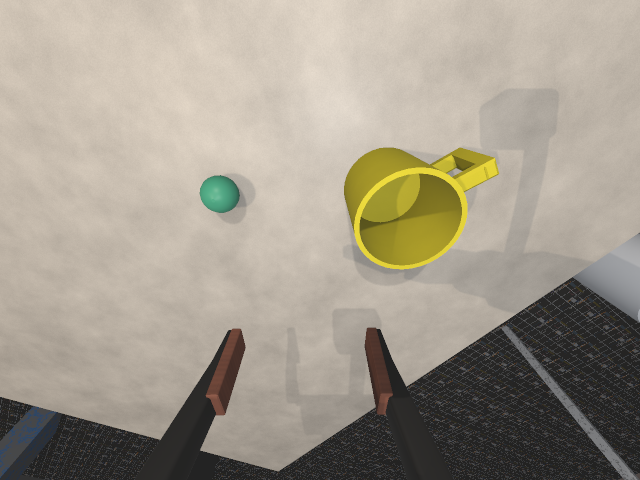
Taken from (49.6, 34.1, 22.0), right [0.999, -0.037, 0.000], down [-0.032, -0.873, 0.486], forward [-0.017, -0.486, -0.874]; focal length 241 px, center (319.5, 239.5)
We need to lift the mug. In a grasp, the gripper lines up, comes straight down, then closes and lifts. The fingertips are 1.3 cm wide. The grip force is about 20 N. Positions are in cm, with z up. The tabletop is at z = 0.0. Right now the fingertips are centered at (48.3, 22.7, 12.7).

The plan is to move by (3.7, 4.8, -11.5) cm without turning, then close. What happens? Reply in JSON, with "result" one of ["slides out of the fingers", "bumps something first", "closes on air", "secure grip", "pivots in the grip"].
{"result": "secure grip"}

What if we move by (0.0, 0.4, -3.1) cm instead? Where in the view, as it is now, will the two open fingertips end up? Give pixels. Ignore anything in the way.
(255, 294) and (358, 294)

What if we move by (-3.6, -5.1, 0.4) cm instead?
(203, 397) and (308, 397)
